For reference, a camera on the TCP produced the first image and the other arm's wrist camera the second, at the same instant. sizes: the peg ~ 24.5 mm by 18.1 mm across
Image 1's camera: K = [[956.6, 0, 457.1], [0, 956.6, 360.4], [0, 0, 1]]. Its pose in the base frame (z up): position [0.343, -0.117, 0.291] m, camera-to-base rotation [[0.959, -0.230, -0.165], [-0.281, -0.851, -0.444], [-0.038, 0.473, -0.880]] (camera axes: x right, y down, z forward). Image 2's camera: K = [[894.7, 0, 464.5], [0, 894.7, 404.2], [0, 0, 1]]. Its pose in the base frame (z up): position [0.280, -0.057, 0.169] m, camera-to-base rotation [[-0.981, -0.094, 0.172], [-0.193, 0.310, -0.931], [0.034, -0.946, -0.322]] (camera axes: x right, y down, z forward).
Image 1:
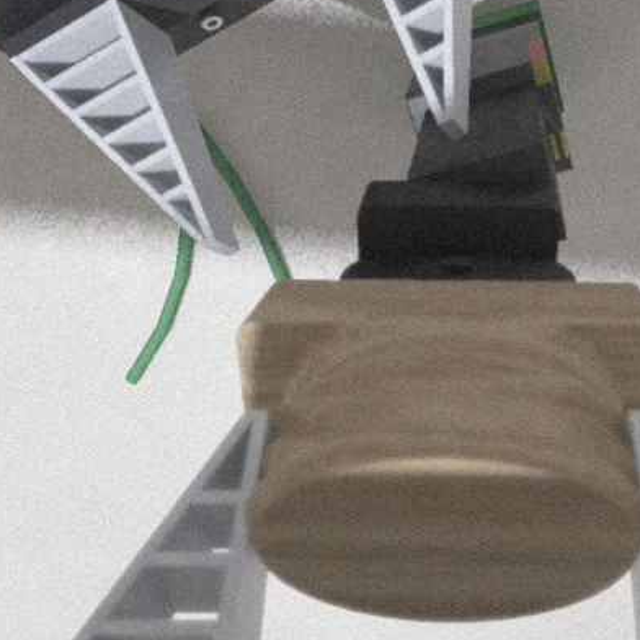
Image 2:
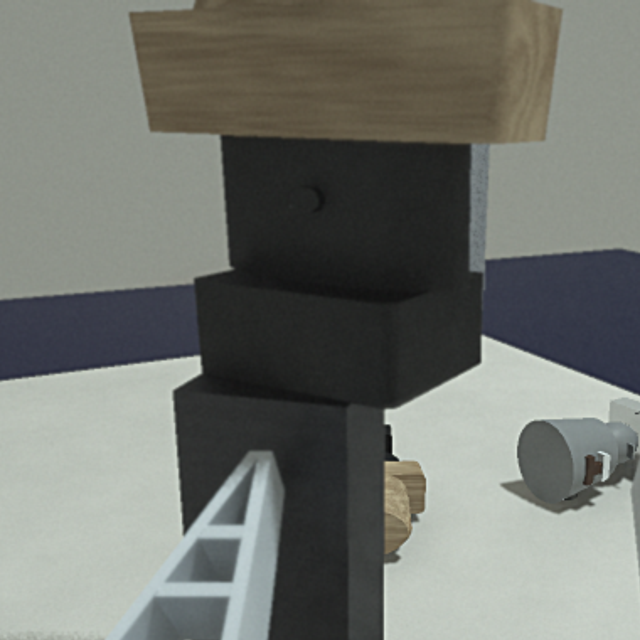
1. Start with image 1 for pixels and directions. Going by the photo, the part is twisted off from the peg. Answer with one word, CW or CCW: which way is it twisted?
CW

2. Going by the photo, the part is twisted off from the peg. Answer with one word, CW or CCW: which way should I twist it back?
CCW

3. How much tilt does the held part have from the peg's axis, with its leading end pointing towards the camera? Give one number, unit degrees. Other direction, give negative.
0

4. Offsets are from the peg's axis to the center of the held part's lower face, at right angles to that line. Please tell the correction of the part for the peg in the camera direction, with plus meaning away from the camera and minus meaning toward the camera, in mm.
-8.0 mm

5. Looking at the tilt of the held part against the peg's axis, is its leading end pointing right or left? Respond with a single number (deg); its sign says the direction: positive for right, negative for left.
-1

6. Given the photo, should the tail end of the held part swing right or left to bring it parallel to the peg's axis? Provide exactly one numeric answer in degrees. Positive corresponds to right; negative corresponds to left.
-1

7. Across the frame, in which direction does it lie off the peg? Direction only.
left
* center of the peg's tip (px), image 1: (487,210)
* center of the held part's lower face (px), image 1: (459,252)
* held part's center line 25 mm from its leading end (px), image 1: (456,310)
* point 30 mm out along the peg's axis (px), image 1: (485,277)
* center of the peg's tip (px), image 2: (284,379)
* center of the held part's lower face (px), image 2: (345,368)
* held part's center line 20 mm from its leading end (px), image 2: (341,230)
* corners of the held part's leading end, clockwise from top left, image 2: (195,374), (309,335), (486,362), (392,412)
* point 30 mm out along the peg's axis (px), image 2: (277,159)
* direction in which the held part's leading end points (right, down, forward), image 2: [-0.01, 0.95, 0.32]
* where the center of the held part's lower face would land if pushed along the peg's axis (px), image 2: (345,371)
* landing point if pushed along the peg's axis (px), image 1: (459,251)

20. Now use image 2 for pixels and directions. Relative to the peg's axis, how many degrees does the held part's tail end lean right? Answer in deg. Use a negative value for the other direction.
-1

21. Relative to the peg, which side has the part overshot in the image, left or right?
Right

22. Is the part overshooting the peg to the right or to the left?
right
